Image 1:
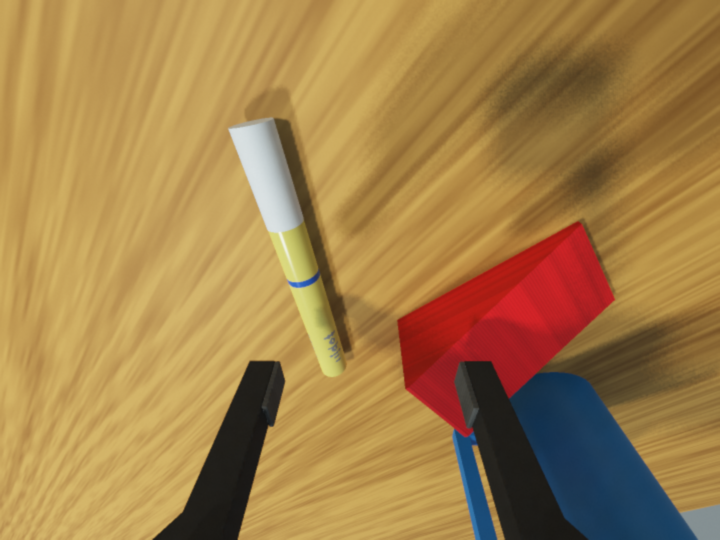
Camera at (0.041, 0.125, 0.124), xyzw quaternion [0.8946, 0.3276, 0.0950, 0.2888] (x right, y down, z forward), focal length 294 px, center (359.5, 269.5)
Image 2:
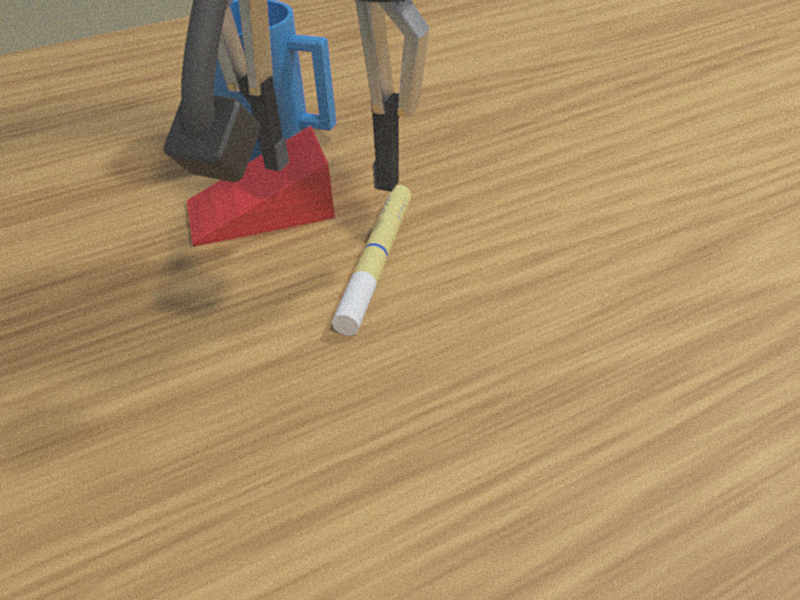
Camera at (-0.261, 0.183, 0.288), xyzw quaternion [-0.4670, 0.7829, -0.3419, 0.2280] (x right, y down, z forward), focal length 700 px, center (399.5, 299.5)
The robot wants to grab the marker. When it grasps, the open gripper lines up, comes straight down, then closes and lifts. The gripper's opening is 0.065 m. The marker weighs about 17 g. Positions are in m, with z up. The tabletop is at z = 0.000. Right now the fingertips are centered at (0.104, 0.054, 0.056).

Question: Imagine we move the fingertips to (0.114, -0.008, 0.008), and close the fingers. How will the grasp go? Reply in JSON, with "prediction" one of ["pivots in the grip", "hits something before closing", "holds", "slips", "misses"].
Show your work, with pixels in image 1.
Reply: Open fingertips: (262, 357) and (367, 357)
Their height above the table: 0.008 m
Way in: clear.
The fingers overlap it by 0.008 m from their tips.
Width at the pads: 0.015 m
Once gripped, the pads press on it head-on.
Weight: about 17 g
Center of mass: (303, 277), 0.063 m horizontally from the middle of where it's gripped
The pads can hold that.
Answer: {"prediction": "holds"}
